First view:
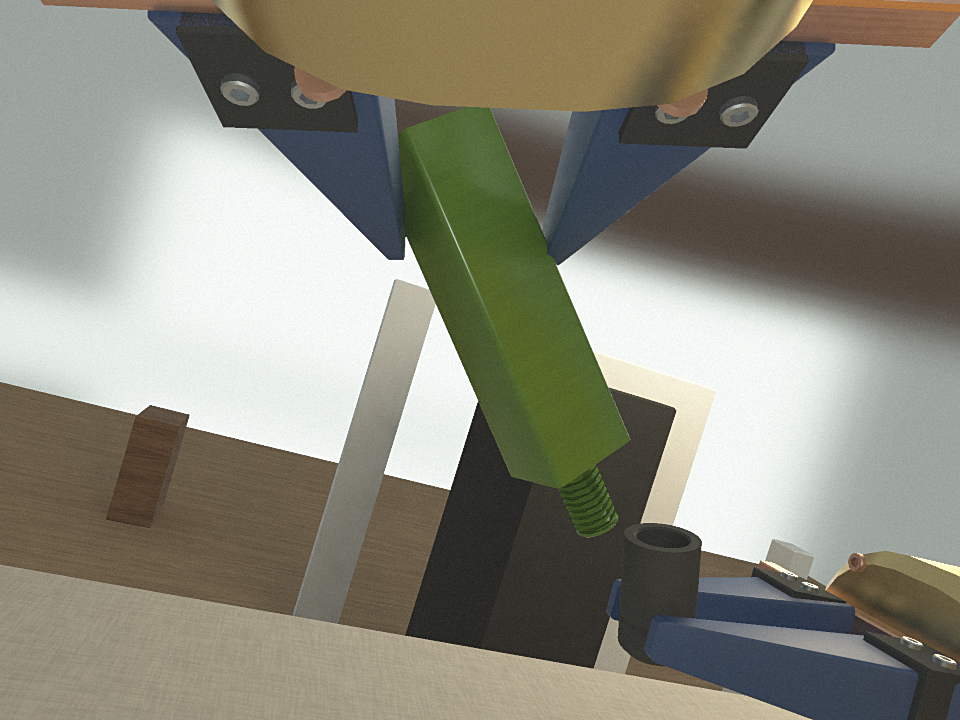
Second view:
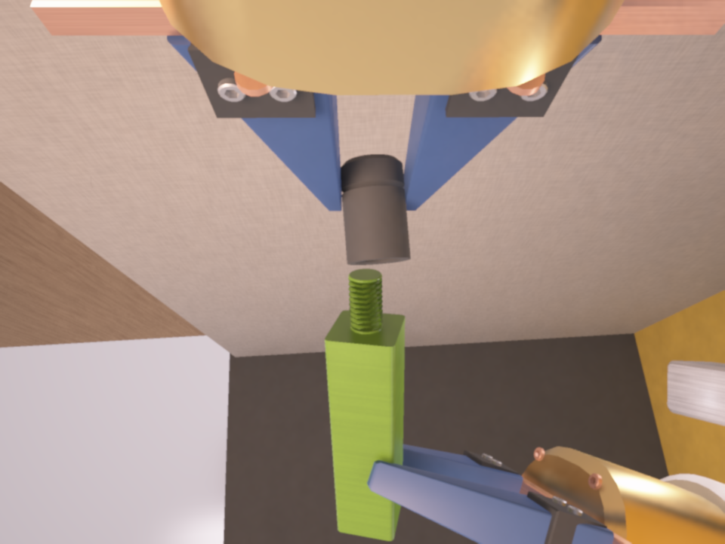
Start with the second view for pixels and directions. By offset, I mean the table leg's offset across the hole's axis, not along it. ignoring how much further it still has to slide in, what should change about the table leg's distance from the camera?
make it closer
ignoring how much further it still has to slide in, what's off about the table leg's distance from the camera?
it's too far
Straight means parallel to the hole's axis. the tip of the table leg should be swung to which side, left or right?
left
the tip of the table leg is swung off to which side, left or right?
right
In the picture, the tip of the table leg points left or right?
right
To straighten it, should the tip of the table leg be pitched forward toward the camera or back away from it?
The tip should be pitched back away from the camera.
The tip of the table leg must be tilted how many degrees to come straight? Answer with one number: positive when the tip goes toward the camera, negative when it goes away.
-25°
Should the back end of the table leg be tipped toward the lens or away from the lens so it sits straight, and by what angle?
Toward the lens, 25°
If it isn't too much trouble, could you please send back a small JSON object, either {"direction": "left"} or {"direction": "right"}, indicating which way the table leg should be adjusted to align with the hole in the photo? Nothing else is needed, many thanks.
{"direction": "right"}
